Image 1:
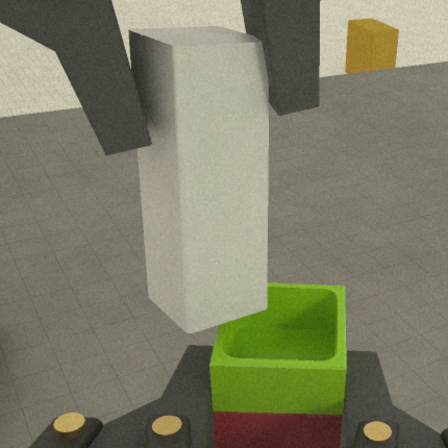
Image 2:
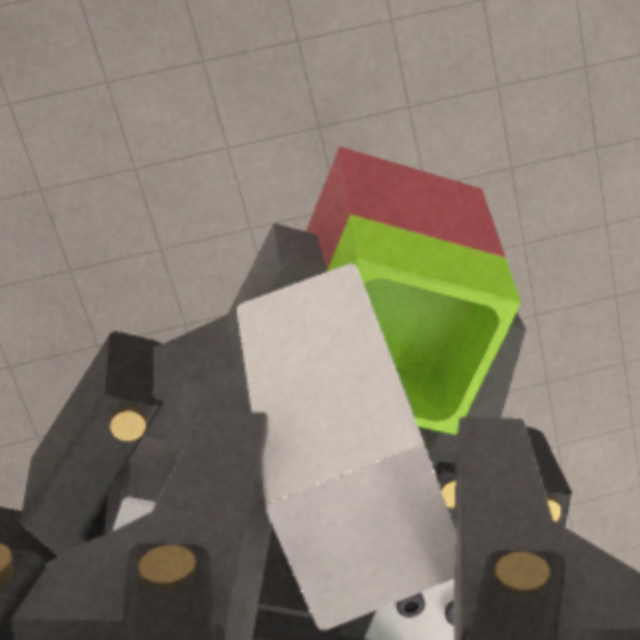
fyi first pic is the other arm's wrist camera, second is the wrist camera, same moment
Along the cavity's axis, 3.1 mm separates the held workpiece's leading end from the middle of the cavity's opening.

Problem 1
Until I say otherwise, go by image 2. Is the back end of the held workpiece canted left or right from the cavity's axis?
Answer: right
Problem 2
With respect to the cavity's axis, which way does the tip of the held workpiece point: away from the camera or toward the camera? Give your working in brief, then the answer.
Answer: If it were straight, the held workpiece would be seen about 35° from end-on
It's seen about 26° from end-on
Its back end leans 35 - 26 = 9° toward the camera, so its tip points away from the camera
Final answer: away
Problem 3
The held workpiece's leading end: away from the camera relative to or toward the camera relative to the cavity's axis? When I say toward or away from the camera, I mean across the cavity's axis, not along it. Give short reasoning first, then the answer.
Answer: Image 2: tip at [316, 337], cavity at [409, 352]
Image 1: tip at [207, 302], cavity at [282, 321]
Let g be the gap along the axis, d the offset away from image 2's camera, and s the offset to the right in image 2
s ≈ -11.7 mm
In image 2 it looks -4.4 mm out along the axis: 0.59 g + 0.81 d + 0.05 s = -4.4
In image 1 it looks 3.4 mm out along the axis: 0.75 g - 0.6 d + 0.27 s = 3.4
Solving: g = 3.1 mm, d = -7.0 mm
Final answer: toward
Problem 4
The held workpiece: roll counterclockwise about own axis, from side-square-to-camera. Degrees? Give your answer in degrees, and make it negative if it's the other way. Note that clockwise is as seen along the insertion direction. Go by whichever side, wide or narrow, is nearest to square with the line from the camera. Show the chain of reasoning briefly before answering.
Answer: Across its tip, its midline runs from [257, 359] to [374, 315]
Square to the camera, that would run from [255, 353] to [376, 320]
So it's rolled about 6° counterclockwise
Final answer: 6
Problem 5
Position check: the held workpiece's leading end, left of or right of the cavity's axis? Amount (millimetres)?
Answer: 11.7 mm left
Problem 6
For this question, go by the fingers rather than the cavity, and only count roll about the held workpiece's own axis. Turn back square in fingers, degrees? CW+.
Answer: +19°
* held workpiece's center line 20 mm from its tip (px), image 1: [204, 198]
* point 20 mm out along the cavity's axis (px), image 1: [283, 230]
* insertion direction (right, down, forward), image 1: [-0.07, 0.81, 0.59]
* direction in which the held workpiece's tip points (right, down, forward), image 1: [-0.07, 0.90, 0.44]
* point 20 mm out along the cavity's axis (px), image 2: [428, 448]
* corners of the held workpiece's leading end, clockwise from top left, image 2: [234, 306], [355, 261], [393, 366], [278, 410]
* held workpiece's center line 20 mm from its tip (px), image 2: [335, 410]
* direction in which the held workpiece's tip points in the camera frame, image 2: [-0.24, -0.36, 0.90]
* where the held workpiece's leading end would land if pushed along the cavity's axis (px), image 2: [314, 323]
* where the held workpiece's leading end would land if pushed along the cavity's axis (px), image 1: [208, 315]
